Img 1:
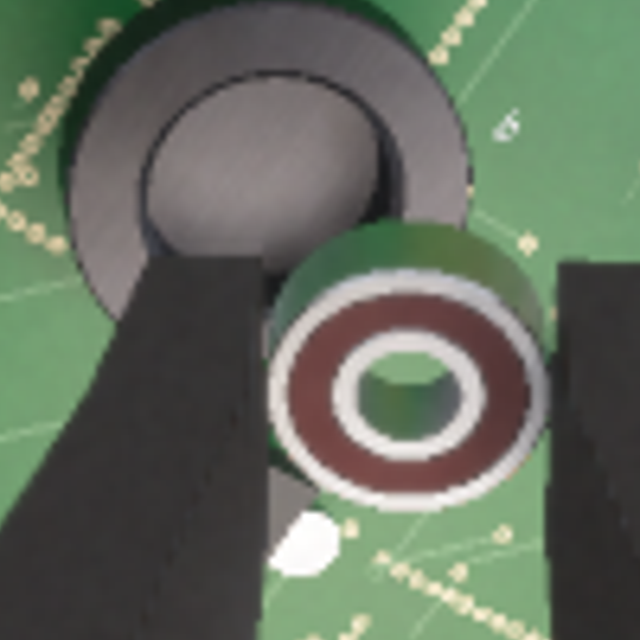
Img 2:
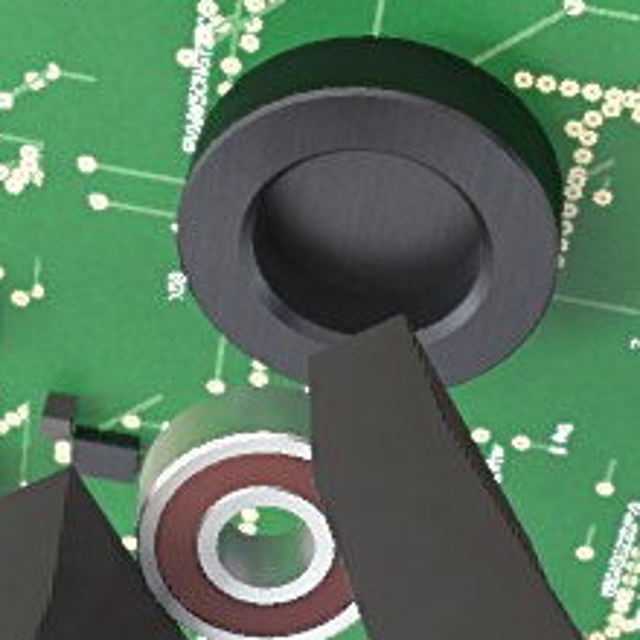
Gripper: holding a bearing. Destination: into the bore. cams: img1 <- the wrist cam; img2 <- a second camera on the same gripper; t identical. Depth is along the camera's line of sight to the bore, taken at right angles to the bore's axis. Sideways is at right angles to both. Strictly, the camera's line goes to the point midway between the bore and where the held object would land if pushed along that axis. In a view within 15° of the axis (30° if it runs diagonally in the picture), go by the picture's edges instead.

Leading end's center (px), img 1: (409, 340)
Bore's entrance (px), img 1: (273, 199)
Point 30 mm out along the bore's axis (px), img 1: (343, 374)
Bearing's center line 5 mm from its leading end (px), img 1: (408, 381)
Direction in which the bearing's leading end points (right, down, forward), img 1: [-0.01, -0.52, 0.85]
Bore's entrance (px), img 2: (365, 254)
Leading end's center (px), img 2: (266, 495)
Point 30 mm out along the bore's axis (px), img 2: (320, 512)
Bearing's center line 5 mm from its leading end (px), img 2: (265, 533)
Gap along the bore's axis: 26.2 mm
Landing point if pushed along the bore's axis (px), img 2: (310, 274)
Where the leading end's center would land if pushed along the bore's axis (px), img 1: (339, 193)
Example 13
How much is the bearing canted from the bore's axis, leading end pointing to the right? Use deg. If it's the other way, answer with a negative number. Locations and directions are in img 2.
-6
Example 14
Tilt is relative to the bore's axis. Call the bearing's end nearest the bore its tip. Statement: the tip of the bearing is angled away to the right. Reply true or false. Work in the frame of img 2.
false
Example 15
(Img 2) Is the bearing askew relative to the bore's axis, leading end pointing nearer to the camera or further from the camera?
Further
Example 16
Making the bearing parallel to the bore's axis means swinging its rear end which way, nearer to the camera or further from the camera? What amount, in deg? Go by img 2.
Further, 12 degrees
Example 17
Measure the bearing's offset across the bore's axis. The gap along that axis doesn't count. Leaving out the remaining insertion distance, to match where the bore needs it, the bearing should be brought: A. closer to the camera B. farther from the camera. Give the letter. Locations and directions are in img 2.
A
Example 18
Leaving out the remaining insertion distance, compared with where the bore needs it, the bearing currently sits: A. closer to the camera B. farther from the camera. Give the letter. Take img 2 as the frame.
B
